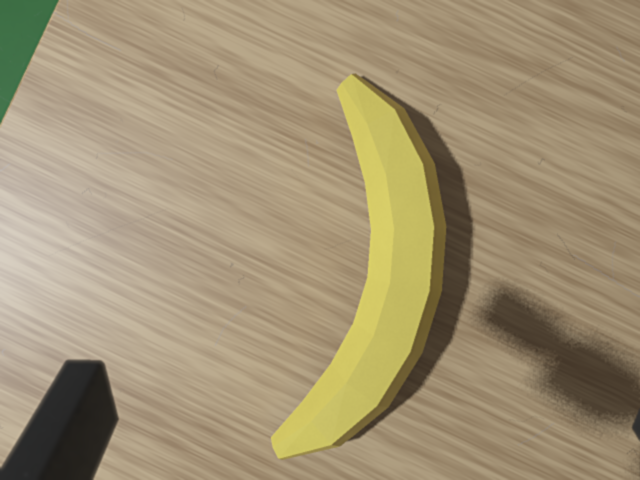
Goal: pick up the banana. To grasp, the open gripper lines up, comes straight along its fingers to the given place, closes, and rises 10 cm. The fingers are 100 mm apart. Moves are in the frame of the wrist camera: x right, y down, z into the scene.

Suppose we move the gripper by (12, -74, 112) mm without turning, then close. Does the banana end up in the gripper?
No.

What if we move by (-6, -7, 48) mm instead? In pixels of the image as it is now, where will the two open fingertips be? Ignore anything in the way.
(155, 317) and (516, 322)
